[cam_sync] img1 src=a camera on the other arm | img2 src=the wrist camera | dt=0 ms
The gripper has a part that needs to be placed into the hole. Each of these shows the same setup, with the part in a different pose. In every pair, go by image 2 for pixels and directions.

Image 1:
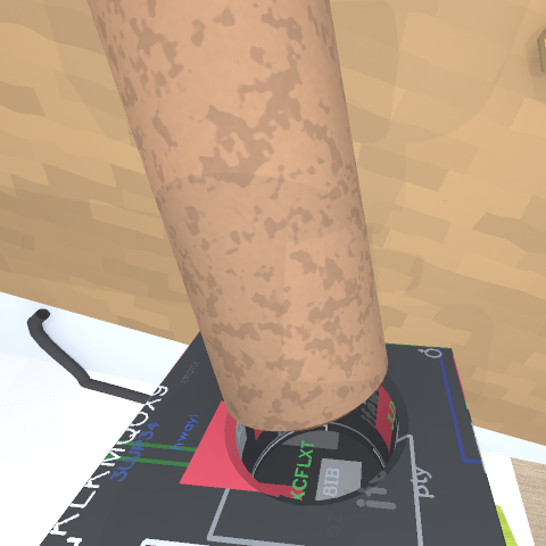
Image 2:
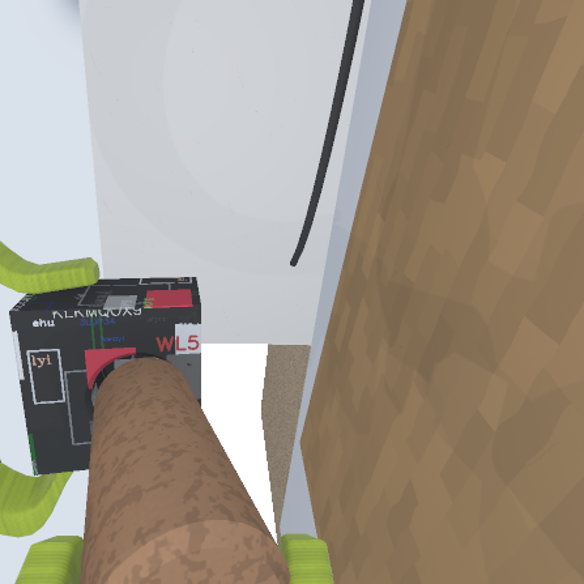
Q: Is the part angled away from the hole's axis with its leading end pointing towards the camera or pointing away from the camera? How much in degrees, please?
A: away, 14°
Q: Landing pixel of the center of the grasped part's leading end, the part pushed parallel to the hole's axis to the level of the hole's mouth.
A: [144, 391]

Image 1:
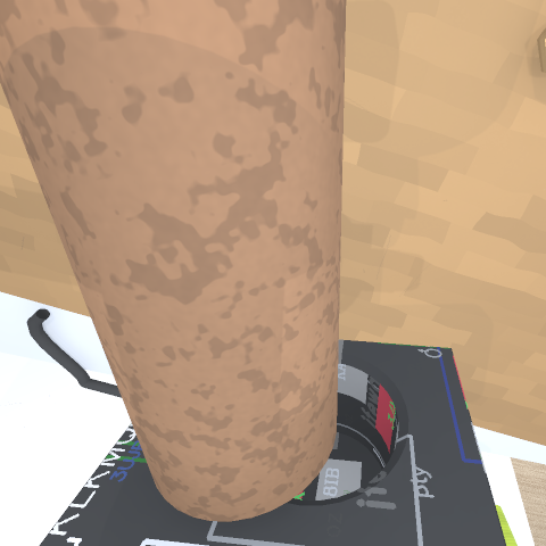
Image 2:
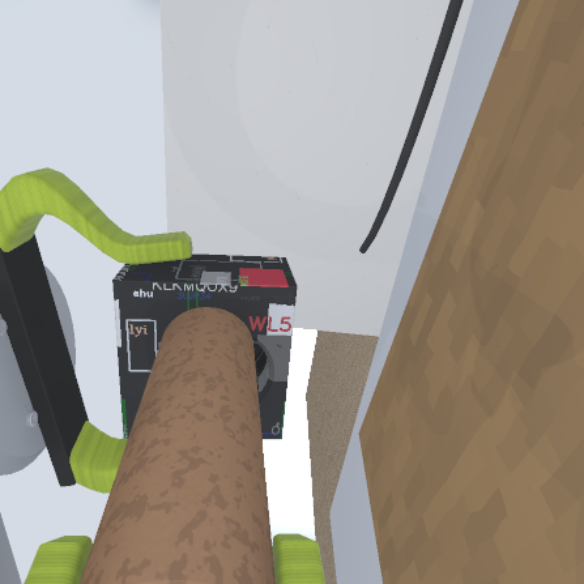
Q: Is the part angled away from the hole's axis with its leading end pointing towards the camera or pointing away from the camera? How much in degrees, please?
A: 0°
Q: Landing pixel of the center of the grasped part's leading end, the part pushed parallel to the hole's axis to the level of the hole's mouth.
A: [208, 345]

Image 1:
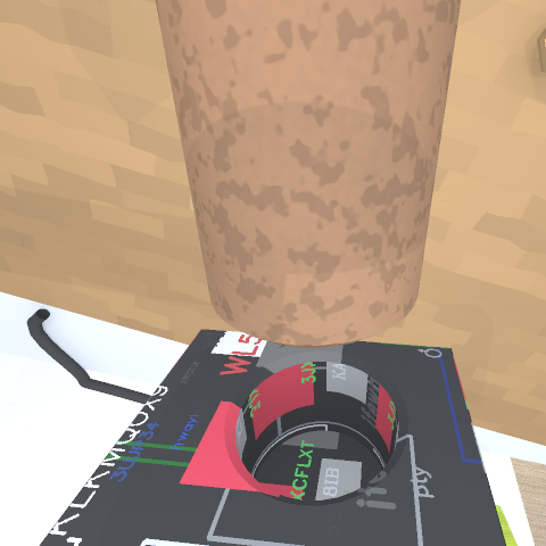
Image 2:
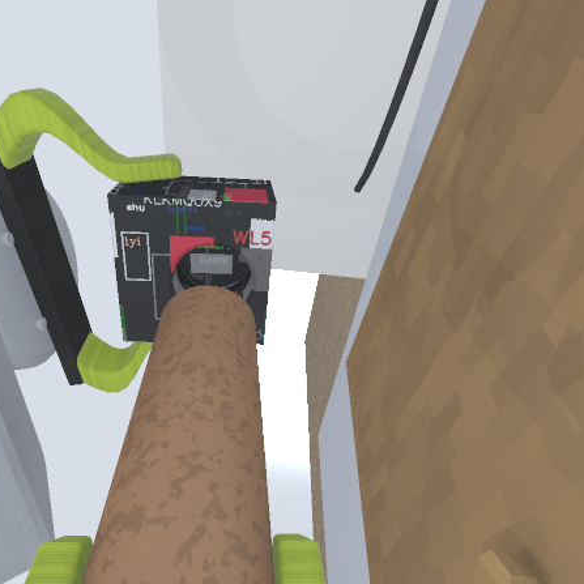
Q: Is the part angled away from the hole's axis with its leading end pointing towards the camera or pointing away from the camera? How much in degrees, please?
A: 0°
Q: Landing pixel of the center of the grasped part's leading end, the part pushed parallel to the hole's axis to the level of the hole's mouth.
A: [212, 283]
